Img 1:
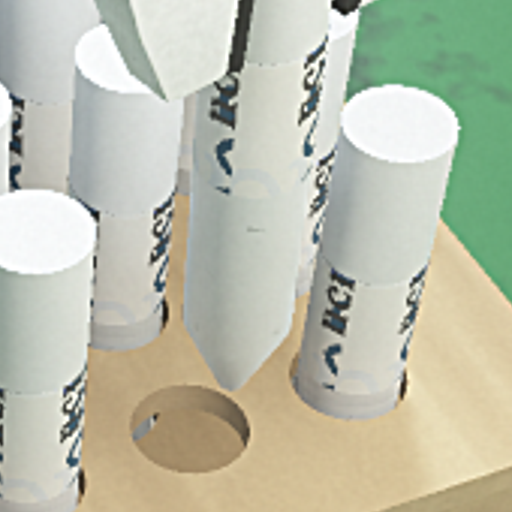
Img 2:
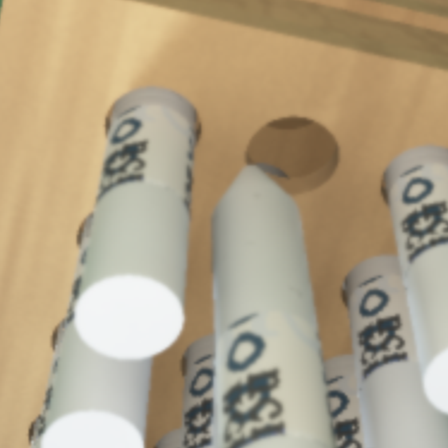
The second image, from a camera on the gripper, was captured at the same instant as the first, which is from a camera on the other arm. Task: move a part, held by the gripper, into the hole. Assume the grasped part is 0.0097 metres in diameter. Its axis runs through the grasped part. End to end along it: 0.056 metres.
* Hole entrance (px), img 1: [189, 428]
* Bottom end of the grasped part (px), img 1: [230, 381]
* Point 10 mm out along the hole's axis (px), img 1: [199, 352]
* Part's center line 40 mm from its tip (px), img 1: [263, 40]
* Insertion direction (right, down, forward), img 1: [0.00, 0.63, 0.78]
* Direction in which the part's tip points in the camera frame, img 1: [0.04, 0.60, 0.80]
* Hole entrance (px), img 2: [292, 156]
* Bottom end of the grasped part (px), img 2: [251, 173]
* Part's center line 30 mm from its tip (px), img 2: [270, 369]
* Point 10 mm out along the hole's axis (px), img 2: [296, 209]
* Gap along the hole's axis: 3.0 mm
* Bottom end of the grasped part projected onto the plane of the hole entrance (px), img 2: [250, 158]
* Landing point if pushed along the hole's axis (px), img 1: [227, 403]
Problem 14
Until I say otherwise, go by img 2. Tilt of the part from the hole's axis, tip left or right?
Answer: Left
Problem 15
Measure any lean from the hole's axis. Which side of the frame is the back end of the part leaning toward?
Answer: Right
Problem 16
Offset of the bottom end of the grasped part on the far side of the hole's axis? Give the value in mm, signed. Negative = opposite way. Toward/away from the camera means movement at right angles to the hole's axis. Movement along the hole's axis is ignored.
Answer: 0.0
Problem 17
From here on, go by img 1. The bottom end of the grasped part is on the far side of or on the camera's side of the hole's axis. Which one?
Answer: Far side
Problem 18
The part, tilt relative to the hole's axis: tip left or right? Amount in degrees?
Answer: Right, 2 degrees
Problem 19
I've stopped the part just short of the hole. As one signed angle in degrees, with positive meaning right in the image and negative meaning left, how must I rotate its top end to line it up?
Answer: 2°
